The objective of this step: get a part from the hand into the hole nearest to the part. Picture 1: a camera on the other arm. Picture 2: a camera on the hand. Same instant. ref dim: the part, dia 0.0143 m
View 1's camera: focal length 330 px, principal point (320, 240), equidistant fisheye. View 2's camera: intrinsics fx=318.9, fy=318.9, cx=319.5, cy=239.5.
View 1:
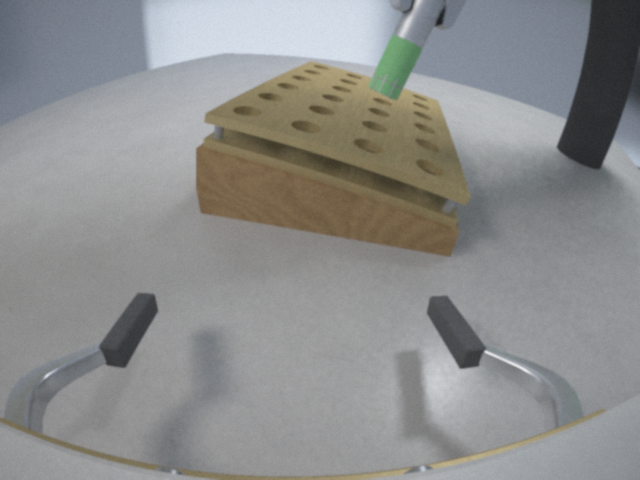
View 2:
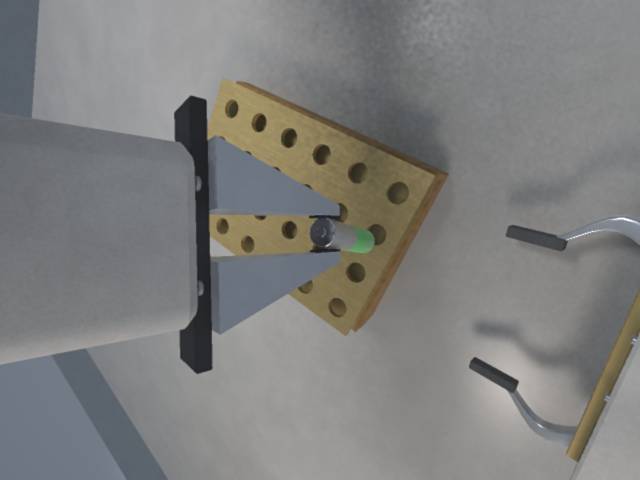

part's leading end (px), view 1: (382, 93)
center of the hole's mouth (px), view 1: (368, 145)
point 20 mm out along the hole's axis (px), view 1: (381, 107)
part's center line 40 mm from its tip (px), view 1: (420, 14)
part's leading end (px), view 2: (363, 241)
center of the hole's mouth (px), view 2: (375, 234)
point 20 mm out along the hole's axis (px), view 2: (365, 237)
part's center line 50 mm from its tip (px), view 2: (321, 232)
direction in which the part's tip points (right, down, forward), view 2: [0.51, 0.09, 0.86]
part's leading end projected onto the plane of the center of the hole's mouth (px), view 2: (376, 237)
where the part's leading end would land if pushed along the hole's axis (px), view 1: (365, 146)

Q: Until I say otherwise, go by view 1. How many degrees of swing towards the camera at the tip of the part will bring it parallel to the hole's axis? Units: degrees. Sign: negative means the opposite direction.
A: -8

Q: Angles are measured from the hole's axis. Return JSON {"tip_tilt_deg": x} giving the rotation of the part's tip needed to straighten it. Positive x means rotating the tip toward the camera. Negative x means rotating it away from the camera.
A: {"tip_tilt_deg": -8}

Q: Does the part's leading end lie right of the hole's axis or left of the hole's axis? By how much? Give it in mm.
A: left, 1 mm

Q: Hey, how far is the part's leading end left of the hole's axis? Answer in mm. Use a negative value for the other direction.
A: 1

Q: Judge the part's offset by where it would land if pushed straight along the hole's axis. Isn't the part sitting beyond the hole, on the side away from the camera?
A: No
